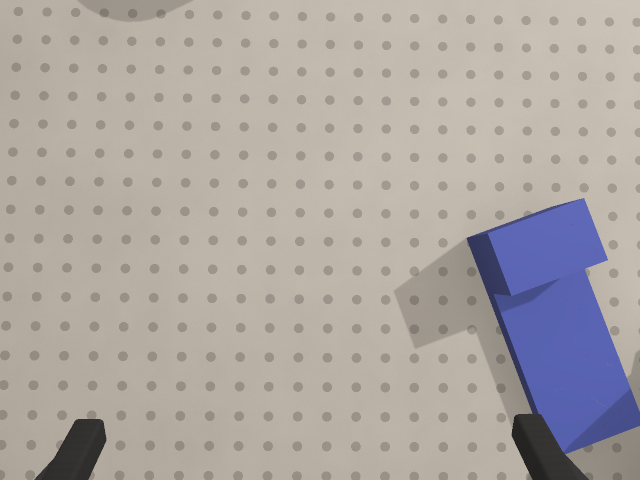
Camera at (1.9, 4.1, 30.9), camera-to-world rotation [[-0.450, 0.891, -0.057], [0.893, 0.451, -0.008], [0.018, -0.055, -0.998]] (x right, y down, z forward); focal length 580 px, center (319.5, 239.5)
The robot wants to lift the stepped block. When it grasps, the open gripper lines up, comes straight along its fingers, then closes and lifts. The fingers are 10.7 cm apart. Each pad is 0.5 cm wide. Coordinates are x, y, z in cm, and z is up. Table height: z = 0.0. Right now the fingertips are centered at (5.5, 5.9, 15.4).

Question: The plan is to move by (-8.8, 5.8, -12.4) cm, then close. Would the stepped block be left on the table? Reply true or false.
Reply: false
